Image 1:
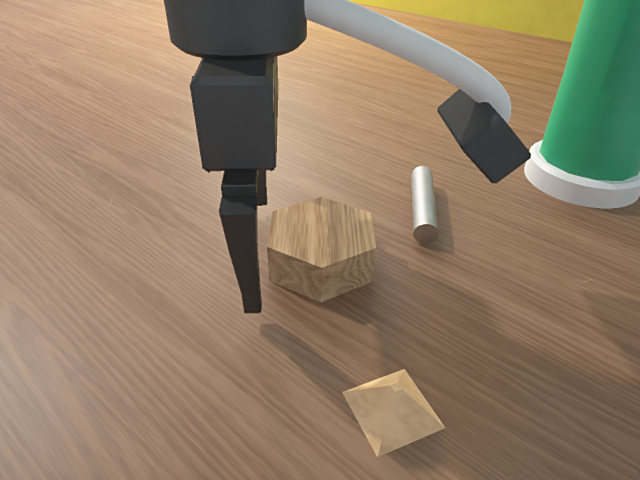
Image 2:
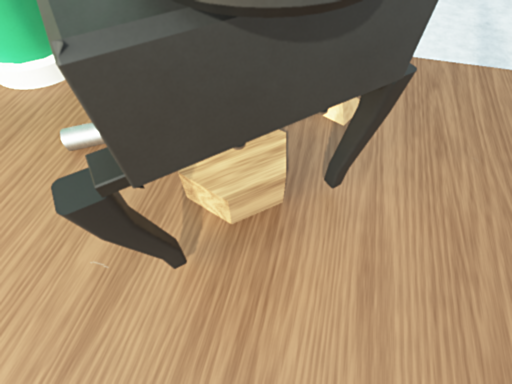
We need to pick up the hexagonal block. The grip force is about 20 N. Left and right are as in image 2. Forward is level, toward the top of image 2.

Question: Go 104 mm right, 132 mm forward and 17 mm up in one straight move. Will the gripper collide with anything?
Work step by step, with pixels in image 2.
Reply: Path of the gripper's tip: [261, 216] to [387, 63]
Height above the table: 10 mm to 27 mm
After 33 mm, a finger hits the hexagonal block at [220, 207].
Answer: Yes.
